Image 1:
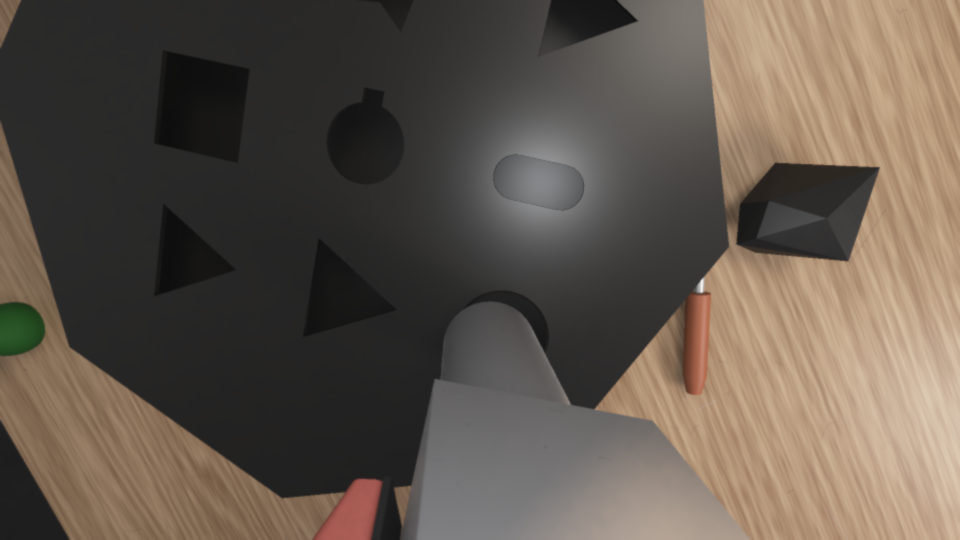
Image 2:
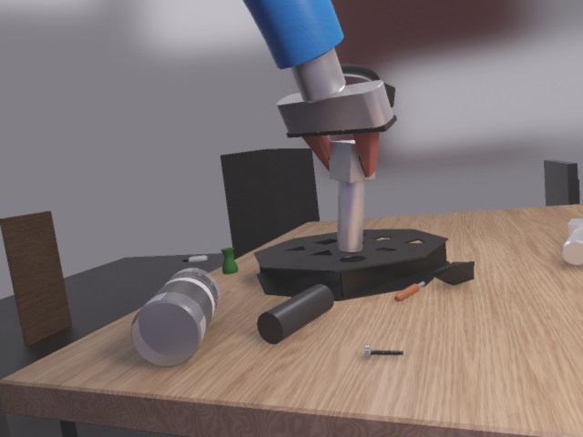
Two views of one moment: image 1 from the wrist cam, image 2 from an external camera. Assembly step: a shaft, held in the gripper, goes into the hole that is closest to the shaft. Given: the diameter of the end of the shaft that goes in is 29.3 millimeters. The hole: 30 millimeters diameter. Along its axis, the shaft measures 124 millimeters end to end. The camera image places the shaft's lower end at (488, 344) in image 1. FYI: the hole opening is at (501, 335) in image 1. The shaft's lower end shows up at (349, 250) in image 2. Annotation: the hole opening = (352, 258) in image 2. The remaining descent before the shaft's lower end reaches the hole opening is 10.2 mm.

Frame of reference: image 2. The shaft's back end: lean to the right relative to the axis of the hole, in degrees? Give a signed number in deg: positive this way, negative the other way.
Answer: 7

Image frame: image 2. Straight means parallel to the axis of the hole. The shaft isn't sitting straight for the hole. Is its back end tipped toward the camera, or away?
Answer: Toward

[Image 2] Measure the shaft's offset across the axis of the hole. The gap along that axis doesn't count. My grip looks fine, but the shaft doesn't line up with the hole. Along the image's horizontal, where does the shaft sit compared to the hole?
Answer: To the left of it.

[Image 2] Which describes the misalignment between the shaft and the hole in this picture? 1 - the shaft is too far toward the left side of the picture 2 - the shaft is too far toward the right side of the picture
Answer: 1

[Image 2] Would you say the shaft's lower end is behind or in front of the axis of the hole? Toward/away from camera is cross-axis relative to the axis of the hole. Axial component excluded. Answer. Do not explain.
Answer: behind
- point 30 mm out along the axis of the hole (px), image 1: (493, 366)
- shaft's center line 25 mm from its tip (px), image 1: (494, 372)
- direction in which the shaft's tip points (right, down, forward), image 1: [-0.04, -0.17, 0.98]
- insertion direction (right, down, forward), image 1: [0.12, -0.17, 0.98]
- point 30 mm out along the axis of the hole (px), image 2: (350, 233)
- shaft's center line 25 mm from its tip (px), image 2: (350, 229)
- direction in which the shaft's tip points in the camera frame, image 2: [0.00, 0.97, 0.24]
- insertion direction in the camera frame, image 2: [0.12, 0.99, 0.12]
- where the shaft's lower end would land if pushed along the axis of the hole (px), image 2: (350, 258)
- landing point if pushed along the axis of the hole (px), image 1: (491, 335)

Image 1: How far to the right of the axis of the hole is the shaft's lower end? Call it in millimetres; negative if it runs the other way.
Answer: -3.3

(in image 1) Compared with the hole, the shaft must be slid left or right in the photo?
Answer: Right
